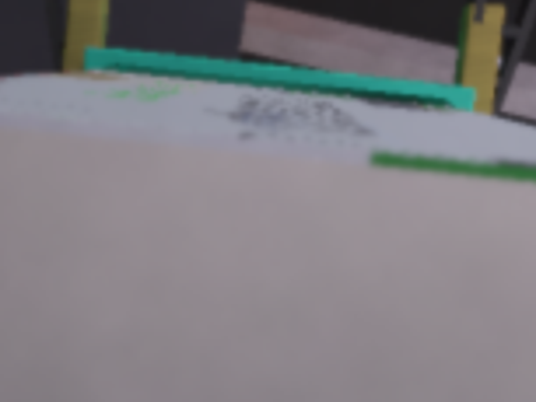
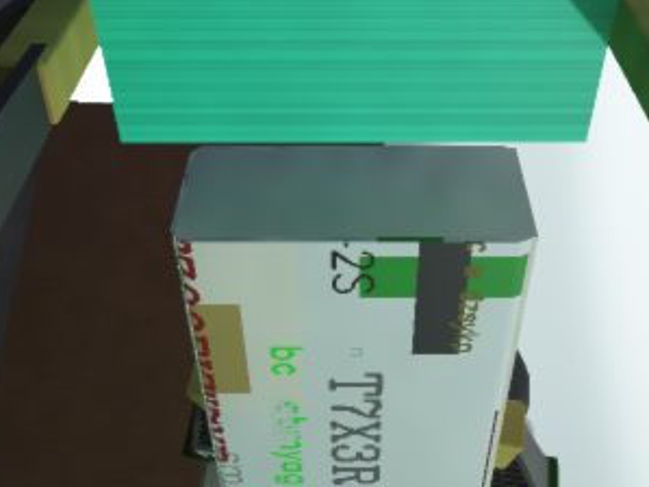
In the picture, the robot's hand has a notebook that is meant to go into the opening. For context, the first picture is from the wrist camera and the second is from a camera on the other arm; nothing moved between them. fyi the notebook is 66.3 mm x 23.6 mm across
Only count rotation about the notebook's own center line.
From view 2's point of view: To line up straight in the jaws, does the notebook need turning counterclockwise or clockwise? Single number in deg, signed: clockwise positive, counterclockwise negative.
9
